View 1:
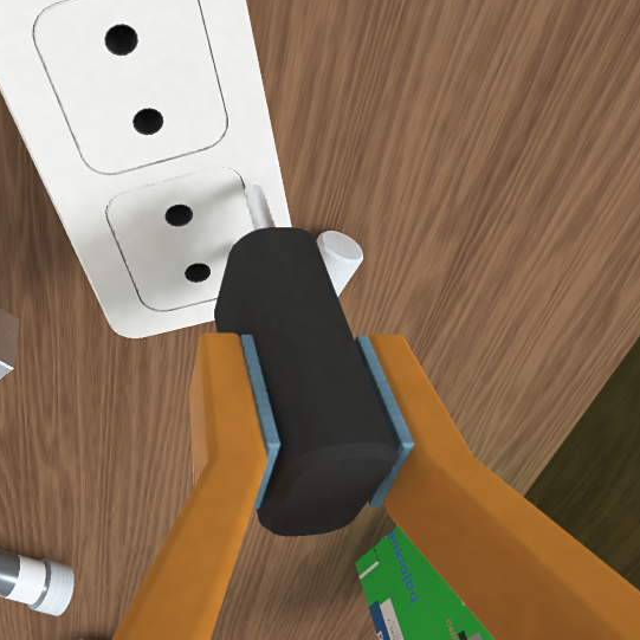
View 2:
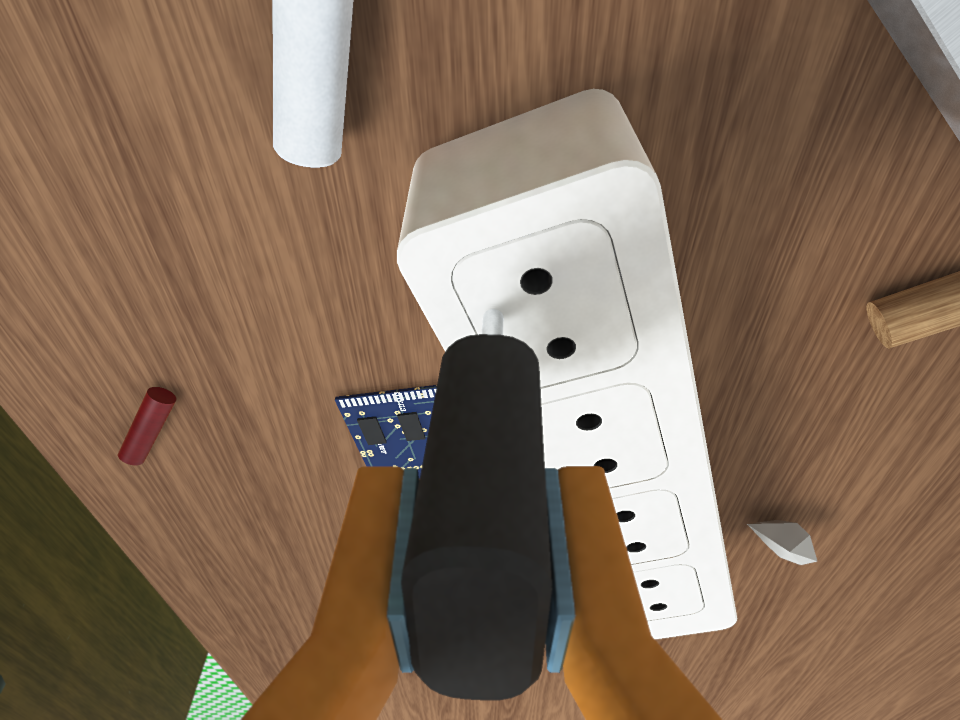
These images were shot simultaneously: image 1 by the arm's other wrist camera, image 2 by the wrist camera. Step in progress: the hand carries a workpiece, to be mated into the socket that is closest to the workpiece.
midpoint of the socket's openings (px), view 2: [549, 316]
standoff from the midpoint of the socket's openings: 2 mm
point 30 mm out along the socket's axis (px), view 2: [564, 424]

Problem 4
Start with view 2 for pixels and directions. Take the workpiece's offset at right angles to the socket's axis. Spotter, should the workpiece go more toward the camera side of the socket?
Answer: Yes
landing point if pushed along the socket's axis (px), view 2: [492, 349]

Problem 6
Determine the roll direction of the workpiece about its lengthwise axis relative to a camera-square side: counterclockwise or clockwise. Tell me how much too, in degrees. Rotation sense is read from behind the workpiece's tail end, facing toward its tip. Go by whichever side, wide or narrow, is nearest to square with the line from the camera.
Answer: counterclockwise, 2.0°
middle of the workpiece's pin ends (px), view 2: [492, 354]
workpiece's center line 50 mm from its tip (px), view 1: [303, 418]
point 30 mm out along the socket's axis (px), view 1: [205, 339]

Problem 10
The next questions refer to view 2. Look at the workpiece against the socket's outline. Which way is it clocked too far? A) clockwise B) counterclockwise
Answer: A
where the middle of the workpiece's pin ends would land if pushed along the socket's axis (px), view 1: [243, 216]
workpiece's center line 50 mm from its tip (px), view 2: [481, 544]
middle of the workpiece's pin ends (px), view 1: [244, 220]

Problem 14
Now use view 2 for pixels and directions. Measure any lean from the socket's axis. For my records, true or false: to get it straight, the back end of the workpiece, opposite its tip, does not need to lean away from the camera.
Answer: False

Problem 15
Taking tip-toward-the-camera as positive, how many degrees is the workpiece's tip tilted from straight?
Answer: -7.8 degrees
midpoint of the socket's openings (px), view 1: [188, 245]

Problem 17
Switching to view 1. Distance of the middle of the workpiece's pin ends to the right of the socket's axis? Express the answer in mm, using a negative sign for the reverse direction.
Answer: 14

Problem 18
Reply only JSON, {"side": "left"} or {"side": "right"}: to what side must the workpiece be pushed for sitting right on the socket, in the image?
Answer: {"side": "left"}
